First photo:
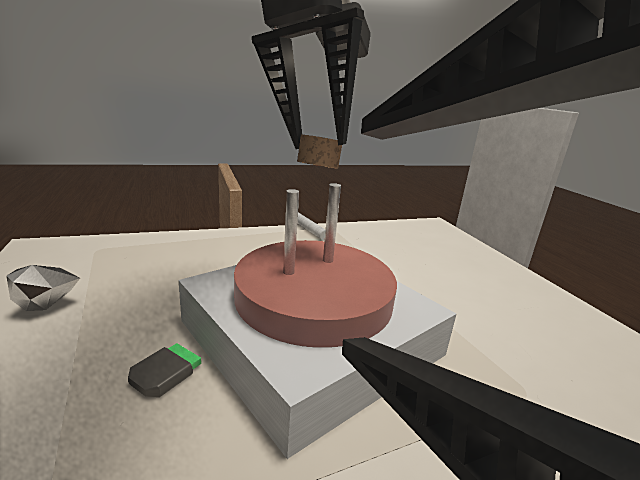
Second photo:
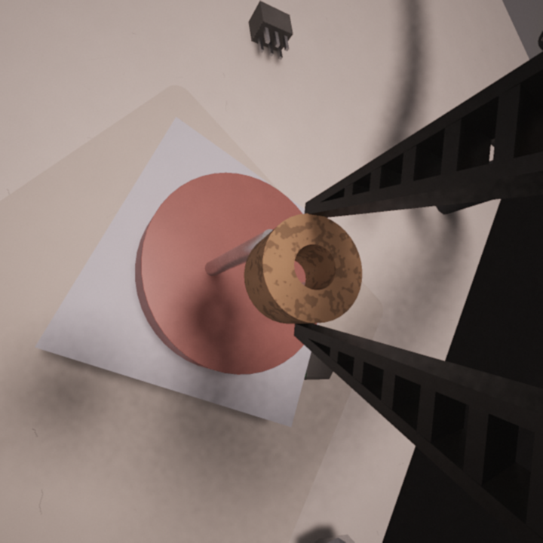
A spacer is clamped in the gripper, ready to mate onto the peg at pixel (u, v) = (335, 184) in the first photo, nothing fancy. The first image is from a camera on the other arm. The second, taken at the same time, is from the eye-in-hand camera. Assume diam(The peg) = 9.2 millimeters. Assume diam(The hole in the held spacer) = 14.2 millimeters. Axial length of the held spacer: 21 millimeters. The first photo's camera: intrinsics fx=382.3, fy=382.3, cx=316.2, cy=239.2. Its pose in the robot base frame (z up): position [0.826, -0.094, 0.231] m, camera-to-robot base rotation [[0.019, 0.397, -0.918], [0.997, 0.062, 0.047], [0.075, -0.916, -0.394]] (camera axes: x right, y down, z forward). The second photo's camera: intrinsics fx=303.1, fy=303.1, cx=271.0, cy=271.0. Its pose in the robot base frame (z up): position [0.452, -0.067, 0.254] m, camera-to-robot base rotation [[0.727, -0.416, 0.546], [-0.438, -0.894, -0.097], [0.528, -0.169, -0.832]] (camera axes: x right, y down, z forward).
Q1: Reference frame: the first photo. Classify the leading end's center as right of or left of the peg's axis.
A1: Left

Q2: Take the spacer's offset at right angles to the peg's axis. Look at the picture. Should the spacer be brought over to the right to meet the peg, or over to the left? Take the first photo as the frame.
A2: right

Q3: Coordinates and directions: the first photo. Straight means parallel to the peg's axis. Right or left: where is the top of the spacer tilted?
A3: right

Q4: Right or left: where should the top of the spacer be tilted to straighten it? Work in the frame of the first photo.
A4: left

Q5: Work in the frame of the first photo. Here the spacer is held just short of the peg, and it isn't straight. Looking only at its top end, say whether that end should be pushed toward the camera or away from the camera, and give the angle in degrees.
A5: Toward the camera, 11°

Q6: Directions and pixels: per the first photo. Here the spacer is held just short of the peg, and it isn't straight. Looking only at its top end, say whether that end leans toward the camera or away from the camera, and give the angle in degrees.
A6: Away from the camera, 11°

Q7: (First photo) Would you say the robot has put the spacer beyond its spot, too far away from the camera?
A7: Yes

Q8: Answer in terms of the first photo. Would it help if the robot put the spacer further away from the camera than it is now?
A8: No
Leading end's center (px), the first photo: (317, 165)
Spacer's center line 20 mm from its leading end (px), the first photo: (321, 140)
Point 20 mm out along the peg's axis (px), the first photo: (337, 160)
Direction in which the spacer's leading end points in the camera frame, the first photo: [-0.16, 0.96, 0.21]
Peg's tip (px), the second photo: (271, 239)
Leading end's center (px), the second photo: (288, 277)
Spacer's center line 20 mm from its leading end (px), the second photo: (313, 267)
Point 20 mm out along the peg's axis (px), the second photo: (300, 225)
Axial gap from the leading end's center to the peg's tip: 13 mm
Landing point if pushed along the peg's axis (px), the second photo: (270, 282)
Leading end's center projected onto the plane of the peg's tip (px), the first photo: (316, 180)
